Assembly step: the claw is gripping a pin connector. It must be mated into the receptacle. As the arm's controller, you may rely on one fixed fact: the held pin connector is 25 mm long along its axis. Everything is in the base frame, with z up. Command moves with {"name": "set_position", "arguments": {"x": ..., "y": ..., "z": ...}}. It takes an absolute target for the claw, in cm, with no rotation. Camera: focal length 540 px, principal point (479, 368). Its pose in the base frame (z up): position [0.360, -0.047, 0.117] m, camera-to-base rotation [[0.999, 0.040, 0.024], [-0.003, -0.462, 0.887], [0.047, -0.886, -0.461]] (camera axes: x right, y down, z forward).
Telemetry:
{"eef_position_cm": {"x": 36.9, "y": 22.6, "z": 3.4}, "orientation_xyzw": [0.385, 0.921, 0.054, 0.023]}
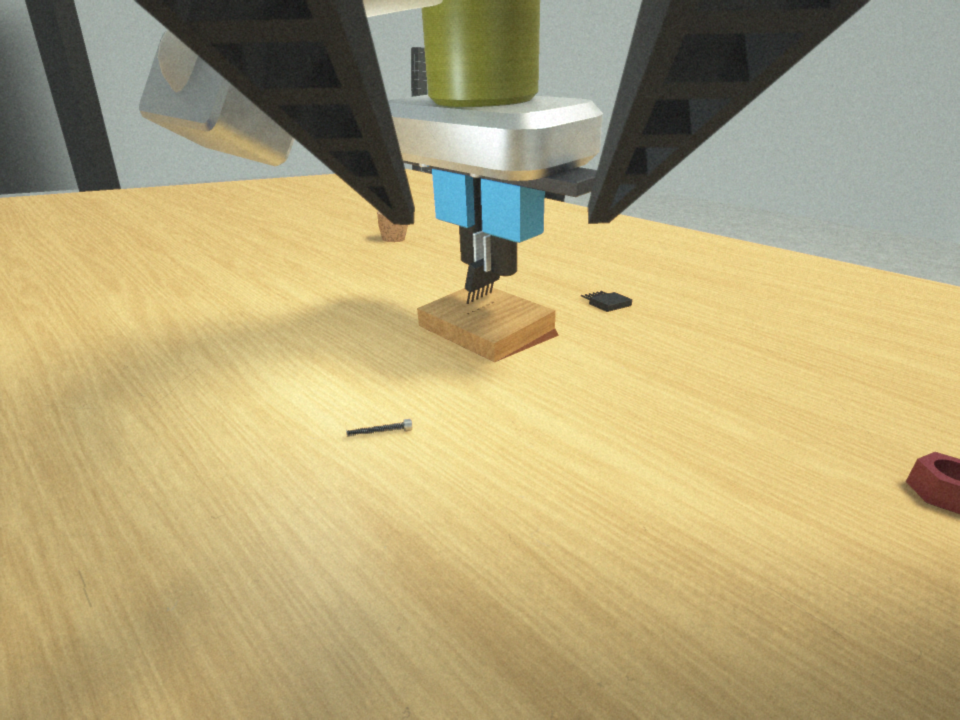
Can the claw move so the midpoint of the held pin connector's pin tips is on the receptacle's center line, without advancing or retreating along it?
{"name": "set_position", "arguments": {"x": 37.0, "y": 21.7, "z": 3.3}}
